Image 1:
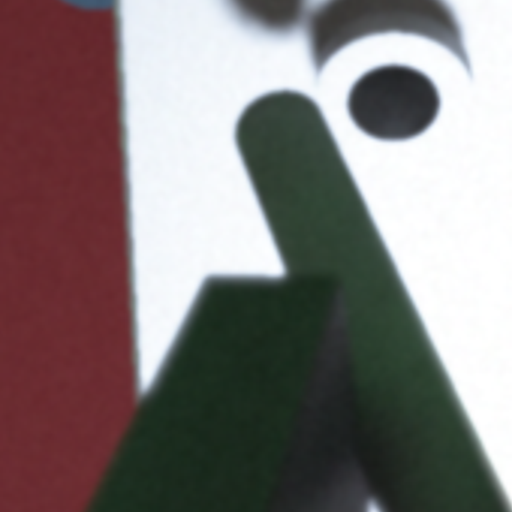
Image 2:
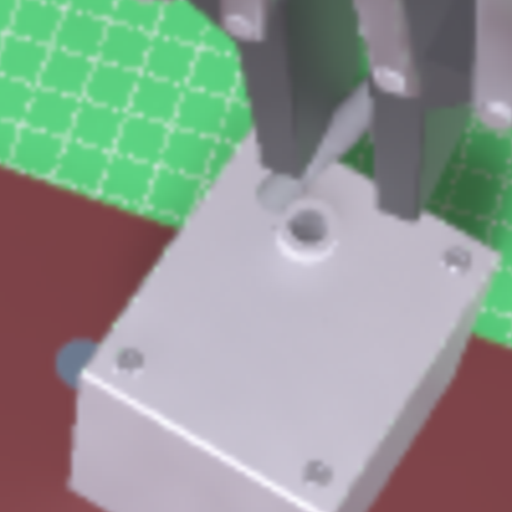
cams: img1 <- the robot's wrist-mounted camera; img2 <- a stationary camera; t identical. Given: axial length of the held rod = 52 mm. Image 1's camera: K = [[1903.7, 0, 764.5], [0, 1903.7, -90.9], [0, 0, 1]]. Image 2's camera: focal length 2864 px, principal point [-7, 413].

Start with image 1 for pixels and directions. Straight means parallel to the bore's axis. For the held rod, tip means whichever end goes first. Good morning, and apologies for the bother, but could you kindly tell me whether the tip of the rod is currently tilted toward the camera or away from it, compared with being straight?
Away
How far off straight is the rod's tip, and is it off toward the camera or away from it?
6.2°, away from the camera
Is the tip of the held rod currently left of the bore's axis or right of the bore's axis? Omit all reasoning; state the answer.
left
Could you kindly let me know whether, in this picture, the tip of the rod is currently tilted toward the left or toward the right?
The tip is tilted toward the left.
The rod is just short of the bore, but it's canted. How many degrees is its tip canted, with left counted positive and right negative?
+14.9°
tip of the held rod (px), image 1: [279, 129]
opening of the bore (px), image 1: [394, 103]
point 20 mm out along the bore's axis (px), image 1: [385, 295]
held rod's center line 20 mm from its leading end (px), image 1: [352, 297]
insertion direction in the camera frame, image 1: [-0.15, -0.44, 0.89]
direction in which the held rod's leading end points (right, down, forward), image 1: [-0.41, -0.35, 0.84]
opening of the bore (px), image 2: [308, 225]
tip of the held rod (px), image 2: [273, 196]
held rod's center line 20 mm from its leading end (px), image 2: [320, 149]
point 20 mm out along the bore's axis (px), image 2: [322, 169]
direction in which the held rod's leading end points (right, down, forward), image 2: [-0.28, 0.29, 0.92]
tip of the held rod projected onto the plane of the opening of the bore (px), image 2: [271, 204]
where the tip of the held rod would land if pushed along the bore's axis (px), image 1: [283, 103]
